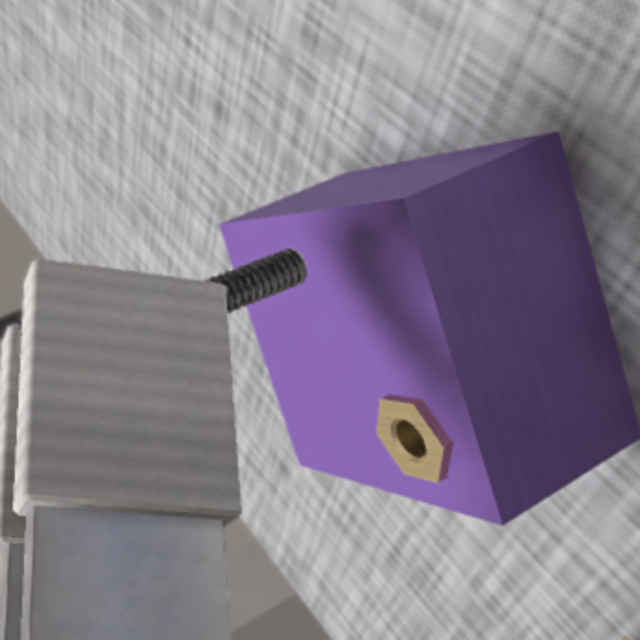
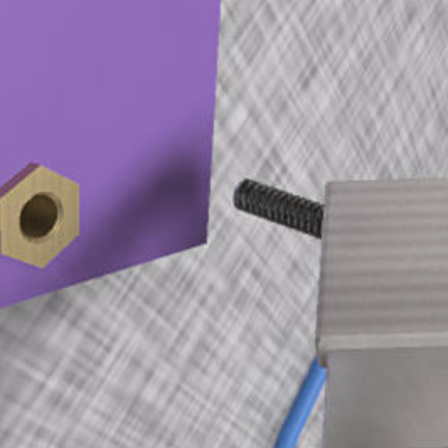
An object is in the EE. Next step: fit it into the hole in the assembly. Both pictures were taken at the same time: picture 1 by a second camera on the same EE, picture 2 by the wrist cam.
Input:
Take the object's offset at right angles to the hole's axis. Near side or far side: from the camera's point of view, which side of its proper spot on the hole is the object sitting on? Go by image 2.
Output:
Far side
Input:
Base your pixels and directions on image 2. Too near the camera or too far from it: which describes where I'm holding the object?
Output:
Too far from it.
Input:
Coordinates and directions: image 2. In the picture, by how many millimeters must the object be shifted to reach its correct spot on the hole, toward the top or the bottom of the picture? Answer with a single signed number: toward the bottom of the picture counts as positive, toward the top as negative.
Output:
+13.4 mm
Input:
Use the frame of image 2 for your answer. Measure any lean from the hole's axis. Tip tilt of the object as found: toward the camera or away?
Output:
As found, the tip is tilted 4° toward the camera.
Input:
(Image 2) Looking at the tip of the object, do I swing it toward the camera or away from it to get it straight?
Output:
Away
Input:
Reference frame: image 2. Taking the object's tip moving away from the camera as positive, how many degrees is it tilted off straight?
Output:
-4°
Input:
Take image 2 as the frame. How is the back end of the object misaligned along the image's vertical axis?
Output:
Tilted down
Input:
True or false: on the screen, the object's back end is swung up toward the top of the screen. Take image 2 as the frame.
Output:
False
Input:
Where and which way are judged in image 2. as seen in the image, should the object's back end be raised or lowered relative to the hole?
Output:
it should be raised.
